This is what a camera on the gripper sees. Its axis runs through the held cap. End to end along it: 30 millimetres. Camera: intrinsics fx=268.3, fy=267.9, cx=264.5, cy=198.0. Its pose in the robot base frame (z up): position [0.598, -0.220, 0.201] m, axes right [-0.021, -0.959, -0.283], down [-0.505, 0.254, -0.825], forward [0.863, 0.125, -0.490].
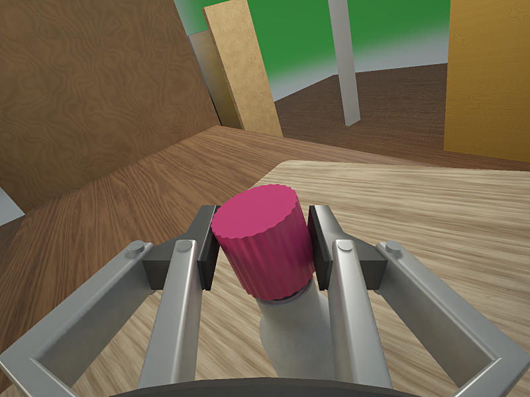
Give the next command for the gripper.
Move the held cap 4 mm towards the camera. Then guide it straight on.
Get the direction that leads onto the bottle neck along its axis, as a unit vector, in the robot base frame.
[0.00, 0.00, -1.00]
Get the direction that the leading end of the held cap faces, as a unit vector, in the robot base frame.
[-0.02, -0.04, -1.00]
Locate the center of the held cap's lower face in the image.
(277, 266)
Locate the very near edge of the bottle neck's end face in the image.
(289, 302)
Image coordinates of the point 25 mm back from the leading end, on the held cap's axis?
(257, 218)
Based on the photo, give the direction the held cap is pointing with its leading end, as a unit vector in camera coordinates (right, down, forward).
[0.32, 0.82, 0.47]
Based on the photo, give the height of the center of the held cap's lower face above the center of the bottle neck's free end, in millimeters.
3 mm
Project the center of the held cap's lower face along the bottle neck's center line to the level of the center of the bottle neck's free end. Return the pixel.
(279, 271)
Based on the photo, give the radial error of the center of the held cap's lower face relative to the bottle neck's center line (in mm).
4 mm
